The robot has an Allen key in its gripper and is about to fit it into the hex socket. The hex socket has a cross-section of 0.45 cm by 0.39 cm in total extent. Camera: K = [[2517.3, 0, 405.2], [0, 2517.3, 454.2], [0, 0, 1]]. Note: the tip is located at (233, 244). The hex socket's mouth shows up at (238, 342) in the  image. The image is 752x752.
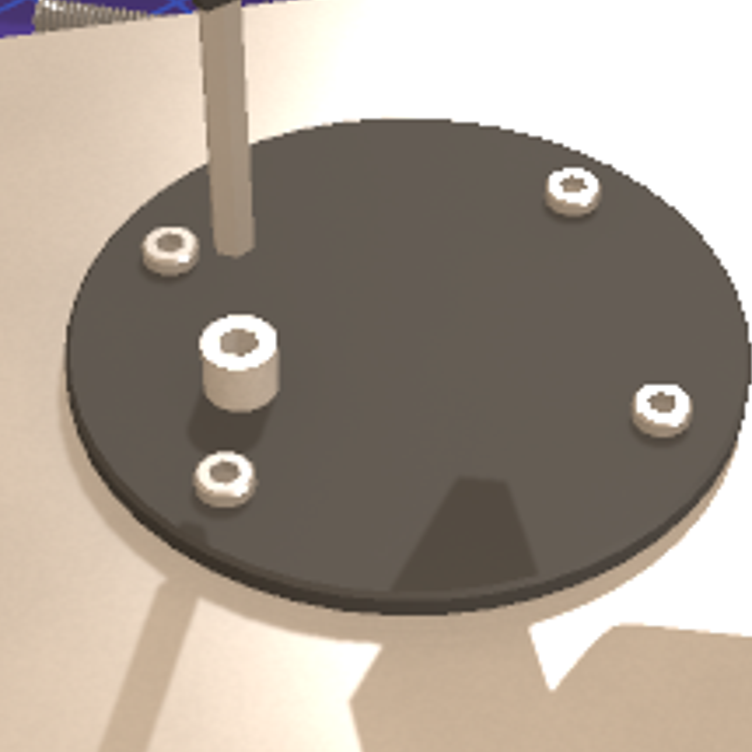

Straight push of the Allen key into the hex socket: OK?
Yes. It's lined up and straight, so guide it straight in.
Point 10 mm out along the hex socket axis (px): (234, 268)
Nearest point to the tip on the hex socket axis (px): (233, 244)
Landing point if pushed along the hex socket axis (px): (239, 342)
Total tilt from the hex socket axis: 0°
